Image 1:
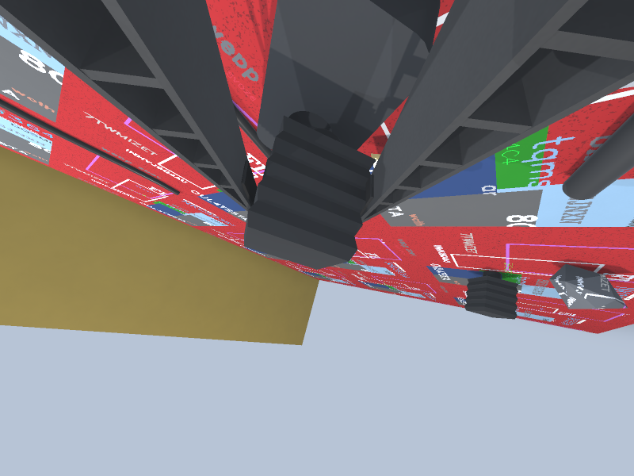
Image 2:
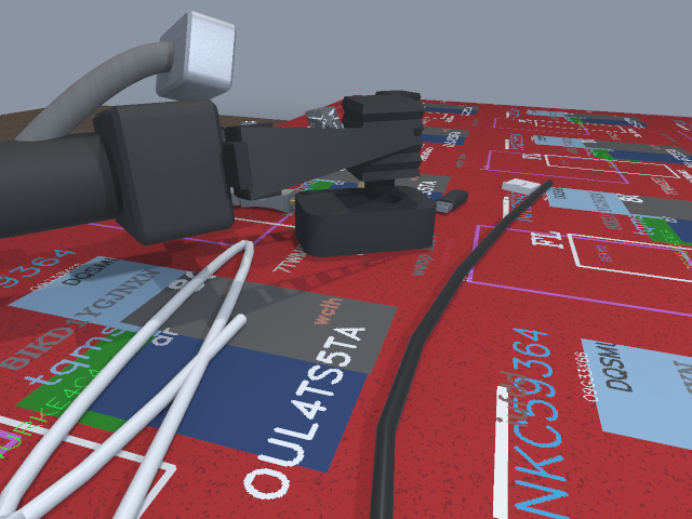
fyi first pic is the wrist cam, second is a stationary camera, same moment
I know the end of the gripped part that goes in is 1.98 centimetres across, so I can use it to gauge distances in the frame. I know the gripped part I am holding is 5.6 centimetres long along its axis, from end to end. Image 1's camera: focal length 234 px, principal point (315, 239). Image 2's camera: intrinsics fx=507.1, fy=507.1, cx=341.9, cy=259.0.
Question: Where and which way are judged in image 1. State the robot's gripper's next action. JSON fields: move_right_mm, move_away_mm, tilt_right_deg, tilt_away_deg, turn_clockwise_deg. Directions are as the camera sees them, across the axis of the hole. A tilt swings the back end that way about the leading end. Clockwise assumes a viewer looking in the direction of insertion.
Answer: {"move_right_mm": -7.8, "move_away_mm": -0.5, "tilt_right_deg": 0, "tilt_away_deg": 2, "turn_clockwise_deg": 0}
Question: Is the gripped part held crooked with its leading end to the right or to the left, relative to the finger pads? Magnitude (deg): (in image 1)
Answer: 10 deg right
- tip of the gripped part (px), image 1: (322, 143)
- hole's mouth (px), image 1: (309, 130)
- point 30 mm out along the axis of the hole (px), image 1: (291, 184)
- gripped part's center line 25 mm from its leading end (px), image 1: (309, 187)
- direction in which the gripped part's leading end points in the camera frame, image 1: [0.25, -0.92, 0.29]
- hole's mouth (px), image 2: (384, 198)
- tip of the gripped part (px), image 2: (379, 188)
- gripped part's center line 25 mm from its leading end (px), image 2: (380, 150)
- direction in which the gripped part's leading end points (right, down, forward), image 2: [0.00, 0.91, 0.42]
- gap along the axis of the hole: 0.0038 m
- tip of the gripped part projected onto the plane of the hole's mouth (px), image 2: (379, 194)
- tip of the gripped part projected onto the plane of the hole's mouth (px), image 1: (324, 136)
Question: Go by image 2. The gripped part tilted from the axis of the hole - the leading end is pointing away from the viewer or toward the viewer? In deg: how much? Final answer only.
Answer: 1 deg away
